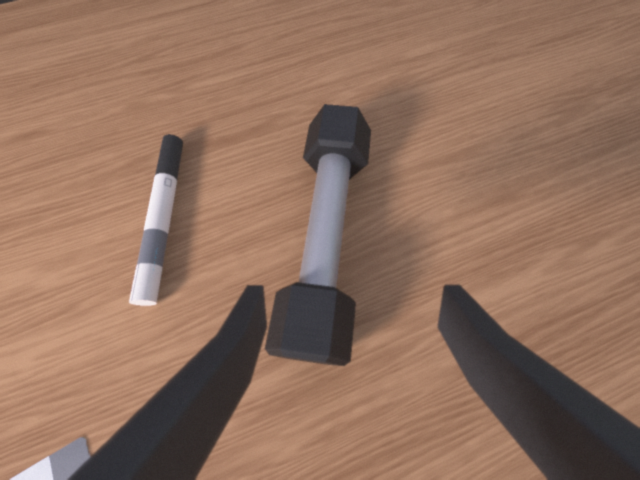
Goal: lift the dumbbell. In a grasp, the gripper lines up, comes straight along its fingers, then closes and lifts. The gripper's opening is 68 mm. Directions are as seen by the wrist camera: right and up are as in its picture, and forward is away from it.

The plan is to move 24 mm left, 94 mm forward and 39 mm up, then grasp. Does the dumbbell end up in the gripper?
Yes

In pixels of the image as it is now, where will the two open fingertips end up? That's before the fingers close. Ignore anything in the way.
[255, 221] and [352, 221]

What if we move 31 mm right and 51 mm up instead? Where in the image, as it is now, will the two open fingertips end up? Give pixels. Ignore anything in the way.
[343, 177] and [519, 175]

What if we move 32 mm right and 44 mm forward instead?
[339, 289] and [467, 288]

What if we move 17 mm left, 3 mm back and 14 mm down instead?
[220, 345] and [399, 345]

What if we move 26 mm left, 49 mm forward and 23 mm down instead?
[234, 329] and [357, 329]

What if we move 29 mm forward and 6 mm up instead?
[276, 282] and [416, 282]

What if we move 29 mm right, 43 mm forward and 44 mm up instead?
[334, 207] and [462, 206]

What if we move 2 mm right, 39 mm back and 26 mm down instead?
[244, 439] and [505, 441]
